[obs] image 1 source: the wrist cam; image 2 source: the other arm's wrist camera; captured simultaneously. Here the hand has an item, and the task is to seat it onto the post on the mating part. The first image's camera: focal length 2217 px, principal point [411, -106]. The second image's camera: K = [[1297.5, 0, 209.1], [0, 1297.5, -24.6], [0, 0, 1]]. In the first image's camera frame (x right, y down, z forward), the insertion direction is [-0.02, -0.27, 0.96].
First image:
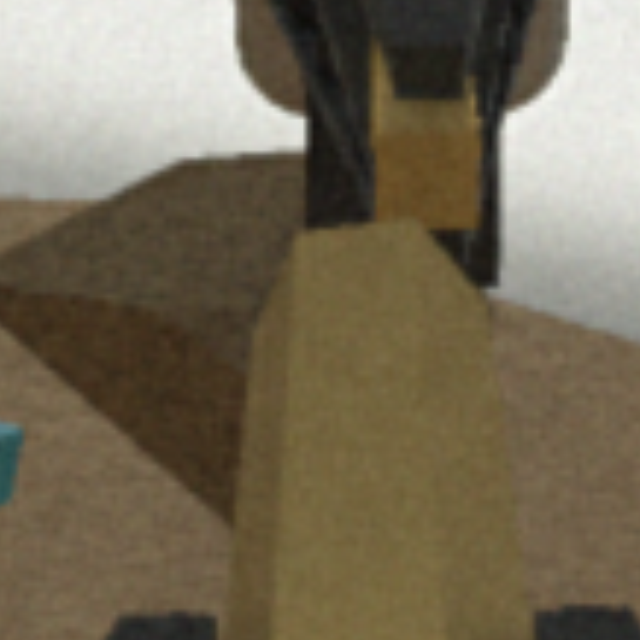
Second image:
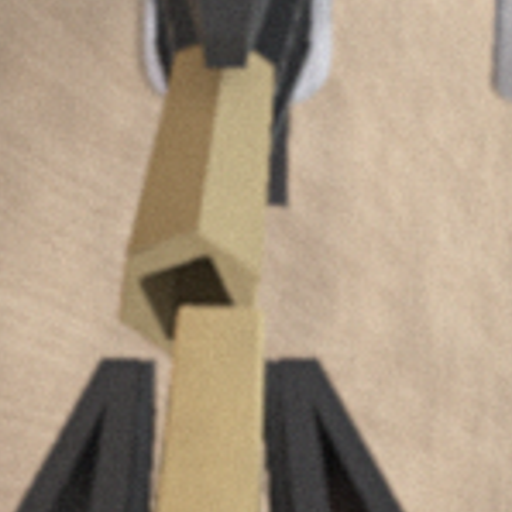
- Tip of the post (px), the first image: [427, 181]
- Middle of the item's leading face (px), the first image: [370, 317]
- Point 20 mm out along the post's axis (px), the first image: [439, 333]
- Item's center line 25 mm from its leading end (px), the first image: [374, 558]
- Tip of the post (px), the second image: [221, 344]
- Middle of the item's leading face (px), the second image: [188, 298]
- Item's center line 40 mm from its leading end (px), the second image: [218, 103]
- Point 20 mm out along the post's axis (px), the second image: [230, 213]
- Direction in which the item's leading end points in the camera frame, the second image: [-0.07, 0.32, -0.95]
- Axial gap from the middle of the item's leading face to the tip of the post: 0.0117 m
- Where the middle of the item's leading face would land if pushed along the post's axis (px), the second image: [178, 384]
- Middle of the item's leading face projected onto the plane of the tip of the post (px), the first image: [369, 230]
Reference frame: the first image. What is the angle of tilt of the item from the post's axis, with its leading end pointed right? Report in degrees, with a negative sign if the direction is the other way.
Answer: 0
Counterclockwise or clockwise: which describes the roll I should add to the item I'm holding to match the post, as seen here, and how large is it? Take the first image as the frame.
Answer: Counterclockwise, 23°.
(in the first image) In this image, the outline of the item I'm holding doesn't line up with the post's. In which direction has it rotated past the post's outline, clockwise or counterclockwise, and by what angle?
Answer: Clockwise, 23°.
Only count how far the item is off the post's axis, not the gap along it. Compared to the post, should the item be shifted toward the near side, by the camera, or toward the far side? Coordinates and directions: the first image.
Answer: Toward the near side, 3.1 mm.
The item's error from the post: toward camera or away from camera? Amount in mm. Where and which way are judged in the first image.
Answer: Away from camera, 3.1 mm.
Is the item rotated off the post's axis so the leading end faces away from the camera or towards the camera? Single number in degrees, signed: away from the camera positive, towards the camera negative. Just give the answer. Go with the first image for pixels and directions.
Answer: 1
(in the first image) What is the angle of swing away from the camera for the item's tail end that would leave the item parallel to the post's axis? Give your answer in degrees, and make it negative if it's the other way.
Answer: 1
